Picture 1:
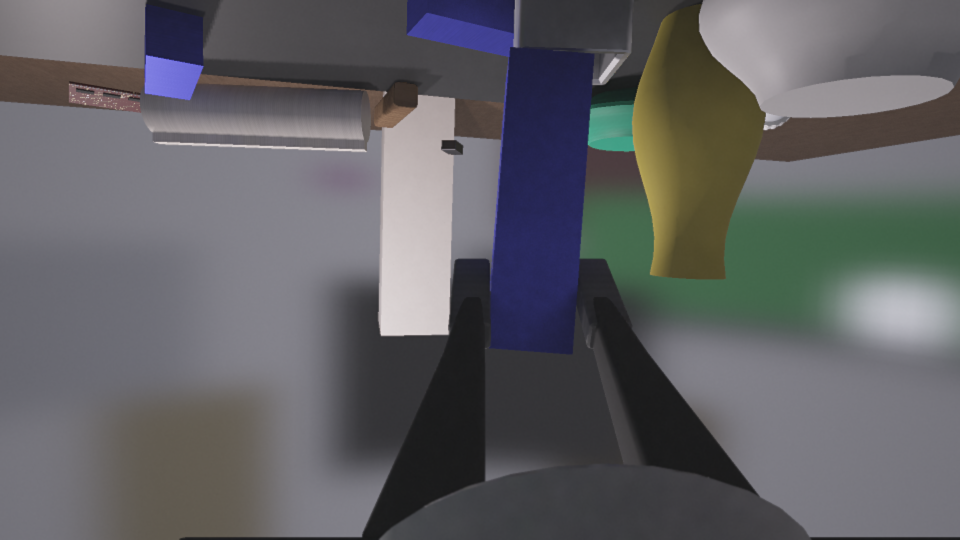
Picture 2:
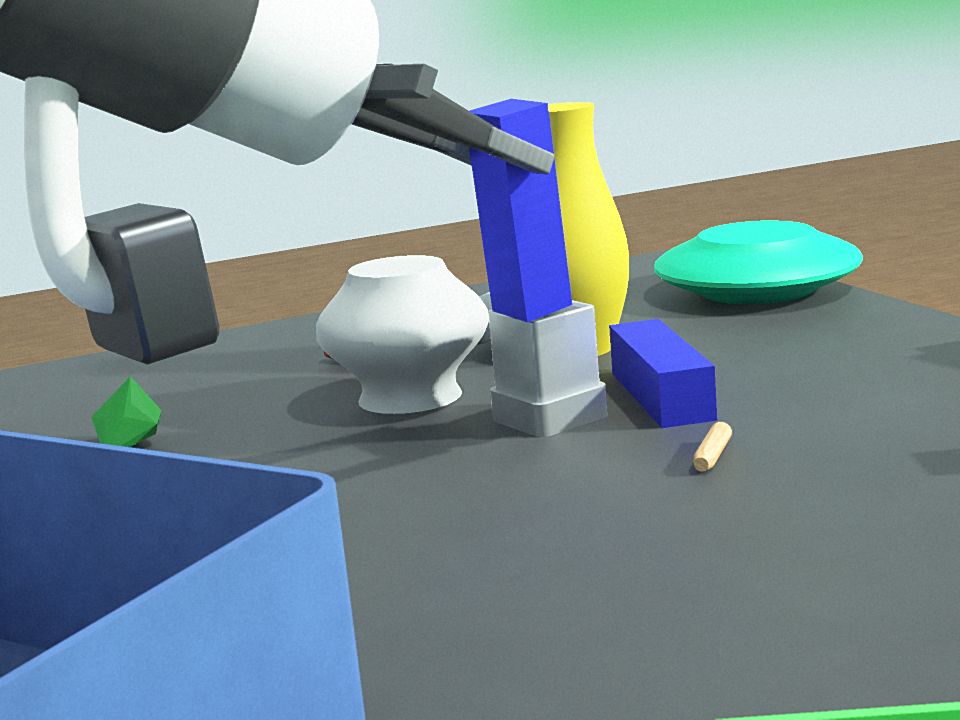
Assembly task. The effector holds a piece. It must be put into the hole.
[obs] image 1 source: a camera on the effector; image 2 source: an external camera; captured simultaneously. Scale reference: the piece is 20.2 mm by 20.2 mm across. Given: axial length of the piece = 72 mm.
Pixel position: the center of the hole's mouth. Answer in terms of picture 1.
[566, 68]
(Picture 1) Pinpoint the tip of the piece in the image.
[546, 68]
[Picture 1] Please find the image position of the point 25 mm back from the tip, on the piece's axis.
[539, 164]
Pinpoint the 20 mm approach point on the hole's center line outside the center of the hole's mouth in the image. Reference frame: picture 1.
[563, 142]
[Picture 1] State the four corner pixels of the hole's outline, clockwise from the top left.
[528, 52], [619, 55], [598, 82], [521, 80]
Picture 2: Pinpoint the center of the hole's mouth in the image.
[540, 307]
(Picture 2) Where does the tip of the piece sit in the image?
[532, 308]
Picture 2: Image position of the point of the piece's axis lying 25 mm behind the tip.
[523, 240]
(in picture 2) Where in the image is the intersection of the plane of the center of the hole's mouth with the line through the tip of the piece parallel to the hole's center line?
[532, 315]
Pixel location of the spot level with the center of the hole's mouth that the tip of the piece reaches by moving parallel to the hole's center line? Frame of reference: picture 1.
[547, 57]
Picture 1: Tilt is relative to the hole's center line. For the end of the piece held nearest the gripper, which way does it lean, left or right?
left
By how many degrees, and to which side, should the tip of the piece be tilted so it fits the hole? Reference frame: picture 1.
2° to the left
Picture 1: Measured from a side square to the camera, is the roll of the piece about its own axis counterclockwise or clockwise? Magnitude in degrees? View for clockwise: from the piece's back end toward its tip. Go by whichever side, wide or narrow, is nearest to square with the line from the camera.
6° clockwise
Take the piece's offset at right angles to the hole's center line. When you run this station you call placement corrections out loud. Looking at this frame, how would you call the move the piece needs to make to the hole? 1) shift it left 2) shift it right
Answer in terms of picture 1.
2
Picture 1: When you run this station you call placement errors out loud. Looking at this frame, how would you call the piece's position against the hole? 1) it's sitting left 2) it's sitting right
1
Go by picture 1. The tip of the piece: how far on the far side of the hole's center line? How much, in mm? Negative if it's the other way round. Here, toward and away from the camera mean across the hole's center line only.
-9.3
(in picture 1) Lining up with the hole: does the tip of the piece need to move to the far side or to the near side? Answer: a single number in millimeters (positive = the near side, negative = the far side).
-9.3
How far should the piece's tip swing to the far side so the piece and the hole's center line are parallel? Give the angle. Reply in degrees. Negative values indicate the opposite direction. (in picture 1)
-6
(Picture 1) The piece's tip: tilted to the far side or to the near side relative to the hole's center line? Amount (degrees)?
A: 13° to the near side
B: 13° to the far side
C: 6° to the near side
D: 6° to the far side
D
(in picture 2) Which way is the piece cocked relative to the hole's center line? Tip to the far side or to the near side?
far side
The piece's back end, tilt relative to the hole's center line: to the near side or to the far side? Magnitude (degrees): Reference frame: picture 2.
5° to the near side
